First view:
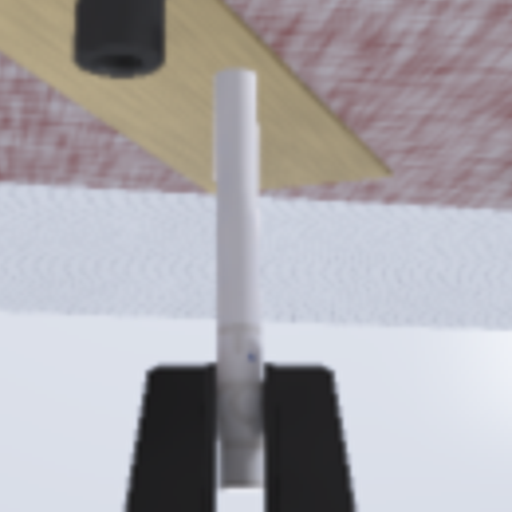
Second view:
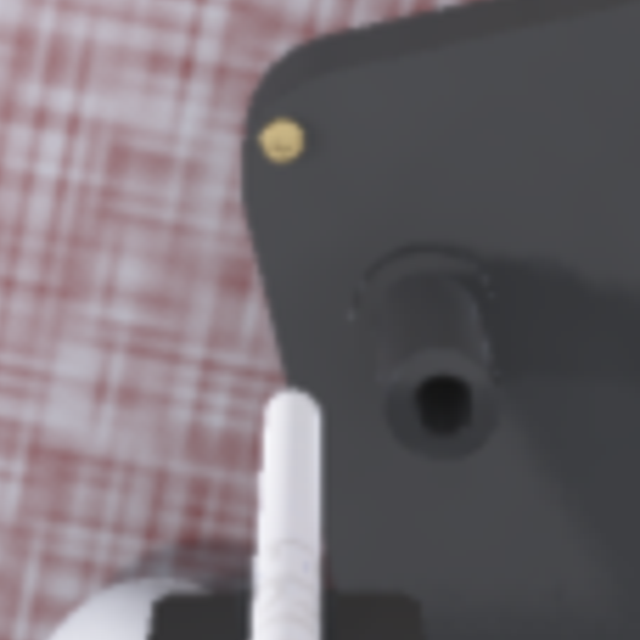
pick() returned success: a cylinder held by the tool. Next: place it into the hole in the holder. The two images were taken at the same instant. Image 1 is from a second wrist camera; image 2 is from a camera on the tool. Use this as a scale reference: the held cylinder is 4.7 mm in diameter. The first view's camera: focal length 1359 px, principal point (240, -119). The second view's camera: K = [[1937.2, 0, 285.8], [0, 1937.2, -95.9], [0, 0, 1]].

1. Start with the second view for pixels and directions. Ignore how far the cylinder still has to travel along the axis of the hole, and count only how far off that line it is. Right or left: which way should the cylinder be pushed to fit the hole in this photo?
It should be pushed to the right.

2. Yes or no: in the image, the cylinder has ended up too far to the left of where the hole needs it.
Yes

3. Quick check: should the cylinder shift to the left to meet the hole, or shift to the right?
It should shift to the right.
